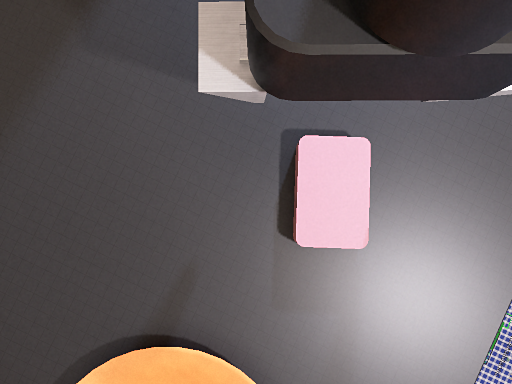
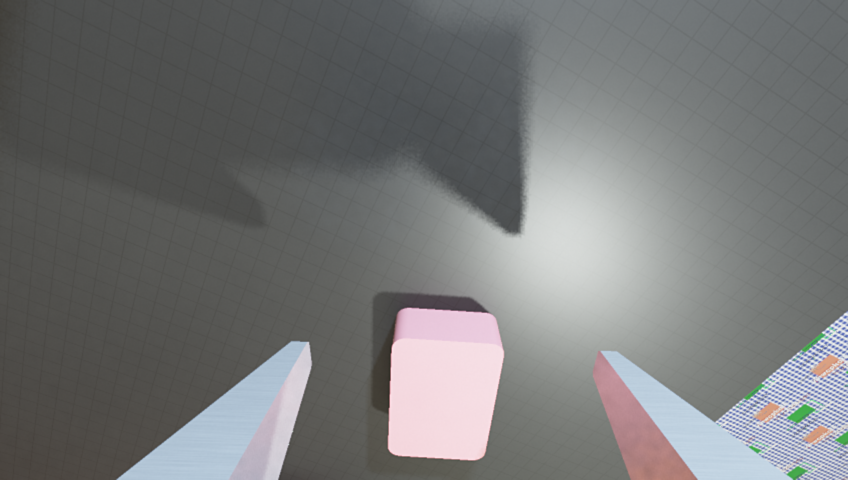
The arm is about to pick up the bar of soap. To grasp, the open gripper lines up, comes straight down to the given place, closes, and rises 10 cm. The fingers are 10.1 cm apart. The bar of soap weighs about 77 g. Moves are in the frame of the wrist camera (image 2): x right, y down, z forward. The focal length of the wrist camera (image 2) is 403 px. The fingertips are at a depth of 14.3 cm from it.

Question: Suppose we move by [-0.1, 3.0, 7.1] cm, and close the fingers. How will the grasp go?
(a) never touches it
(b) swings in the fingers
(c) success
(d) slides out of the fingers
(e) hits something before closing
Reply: c
